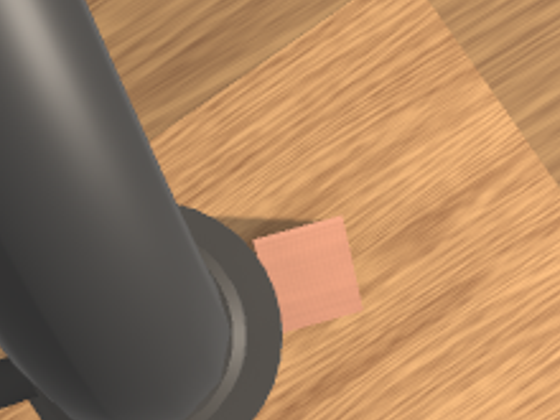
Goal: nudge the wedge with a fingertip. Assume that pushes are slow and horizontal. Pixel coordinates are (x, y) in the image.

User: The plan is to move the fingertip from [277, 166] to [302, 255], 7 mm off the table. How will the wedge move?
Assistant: It slides along with almost no turn.
